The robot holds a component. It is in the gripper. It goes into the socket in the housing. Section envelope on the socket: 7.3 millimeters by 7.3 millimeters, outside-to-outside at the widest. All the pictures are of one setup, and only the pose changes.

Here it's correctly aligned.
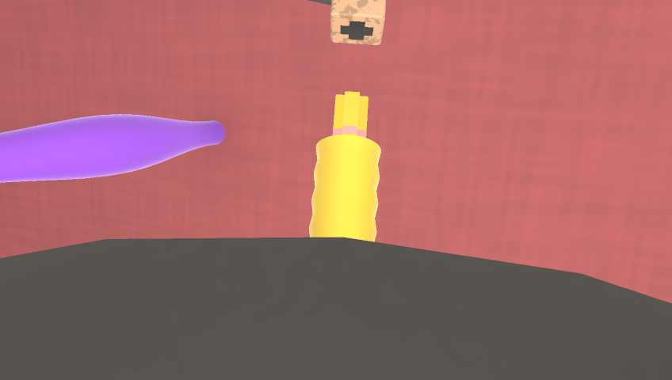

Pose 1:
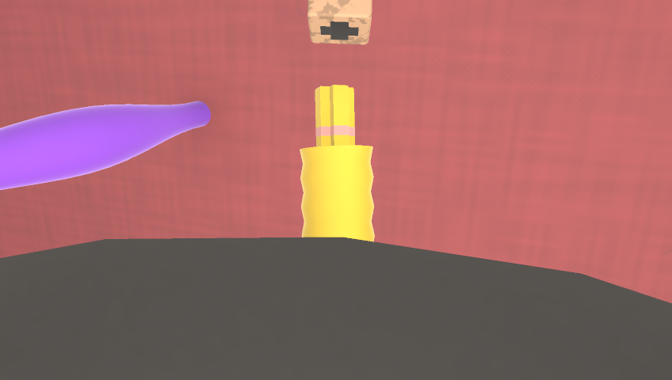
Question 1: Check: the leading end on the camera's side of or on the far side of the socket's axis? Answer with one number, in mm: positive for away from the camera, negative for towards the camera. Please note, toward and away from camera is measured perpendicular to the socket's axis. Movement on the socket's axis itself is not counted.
3.3
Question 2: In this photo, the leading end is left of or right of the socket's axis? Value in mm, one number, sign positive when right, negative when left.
-0.5
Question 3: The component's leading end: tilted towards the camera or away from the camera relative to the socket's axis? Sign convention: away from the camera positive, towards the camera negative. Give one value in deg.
-10
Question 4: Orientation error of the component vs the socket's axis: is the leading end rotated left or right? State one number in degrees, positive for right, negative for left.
-4

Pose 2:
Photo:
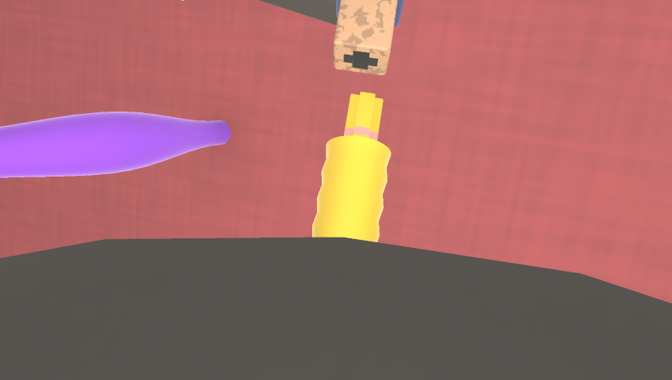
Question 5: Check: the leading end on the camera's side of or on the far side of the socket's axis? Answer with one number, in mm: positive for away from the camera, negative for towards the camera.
2.4
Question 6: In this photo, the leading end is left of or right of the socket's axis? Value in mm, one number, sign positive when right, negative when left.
2.5
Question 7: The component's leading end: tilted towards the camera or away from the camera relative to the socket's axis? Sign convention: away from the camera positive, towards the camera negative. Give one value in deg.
0
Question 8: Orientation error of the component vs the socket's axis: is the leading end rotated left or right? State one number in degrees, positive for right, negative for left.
0
